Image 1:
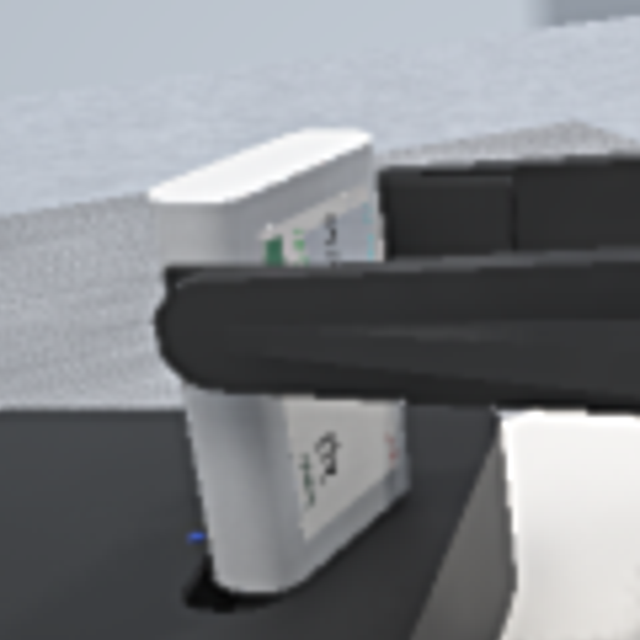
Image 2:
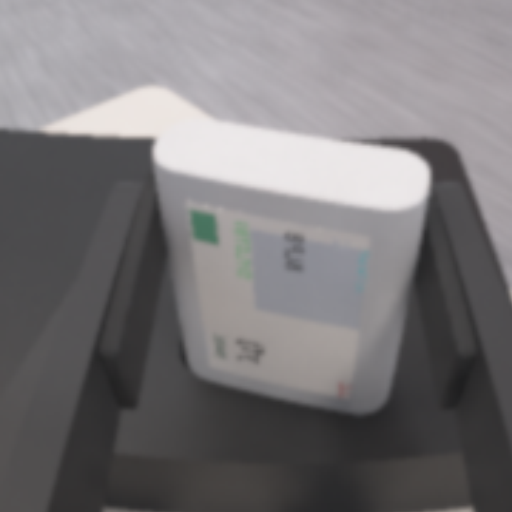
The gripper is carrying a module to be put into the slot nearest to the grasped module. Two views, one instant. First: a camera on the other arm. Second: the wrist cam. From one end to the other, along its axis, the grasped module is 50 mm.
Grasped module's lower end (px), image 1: (318,528)
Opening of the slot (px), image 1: (271,538)
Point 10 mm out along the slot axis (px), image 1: (259,471)
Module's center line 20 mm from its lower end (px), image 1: (299,391)
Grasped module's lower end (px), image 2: (288,371)
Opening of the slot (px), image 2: (283,347)
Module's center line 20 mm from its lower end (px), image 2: (288,305)
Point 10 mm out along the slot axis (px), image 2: (283,315)
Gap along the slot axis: 1.1 mm
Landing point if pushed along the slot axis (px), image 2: (288,374)
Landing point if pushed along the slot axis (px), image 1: (320,535)
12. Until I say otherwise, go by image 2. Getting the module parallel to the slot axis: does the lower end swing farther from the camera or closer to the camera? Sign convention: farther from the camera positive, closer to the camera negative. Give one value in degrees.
-1
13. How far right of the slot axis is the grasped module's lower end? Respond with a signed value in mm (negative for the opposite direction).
0.7
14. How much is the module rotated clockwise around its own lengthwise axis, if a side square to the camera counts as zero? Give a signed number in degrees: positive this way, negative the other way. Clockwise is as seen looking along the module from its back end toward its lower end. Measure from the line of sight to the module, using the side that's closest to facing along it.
16
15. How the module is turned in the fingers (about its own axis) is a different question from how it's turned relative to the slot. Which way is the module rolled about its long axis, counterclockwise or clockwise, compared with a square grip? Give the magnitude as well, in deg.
16° clockwise
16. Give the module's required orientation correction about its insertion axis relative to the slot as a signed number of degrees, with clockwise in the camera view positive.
-16°
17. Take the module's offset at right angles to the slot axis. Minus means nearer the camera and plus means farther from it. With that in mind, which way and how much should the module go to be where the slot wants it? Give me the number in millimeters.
+6.4 mm
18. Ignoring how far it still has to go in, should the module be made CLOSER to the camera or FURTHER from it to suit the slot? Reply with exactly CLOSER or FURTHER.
FURTHER
